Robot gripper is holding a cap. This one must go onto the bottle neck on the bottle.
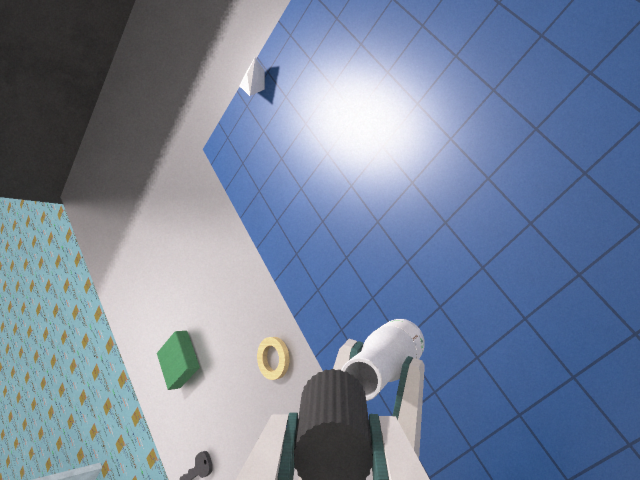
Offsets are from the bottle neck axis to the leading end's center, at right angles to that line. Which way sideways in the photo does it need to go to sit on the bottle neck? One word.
right
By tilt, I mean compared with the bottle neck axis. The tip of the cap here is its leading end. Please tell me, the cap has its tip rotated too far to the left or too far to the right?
Too far to the left.
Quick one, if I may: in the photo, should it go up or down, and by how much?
Up, 2 mm
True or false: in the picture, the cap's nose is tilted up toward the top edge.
True
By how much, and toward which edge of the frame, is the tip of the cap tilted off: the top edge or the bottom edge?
10.2° toward the top edge
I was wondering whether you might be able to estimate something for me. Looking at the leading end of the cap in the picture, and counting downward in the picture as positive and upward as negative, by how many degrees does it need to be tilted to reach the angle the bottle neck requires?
+10.2°
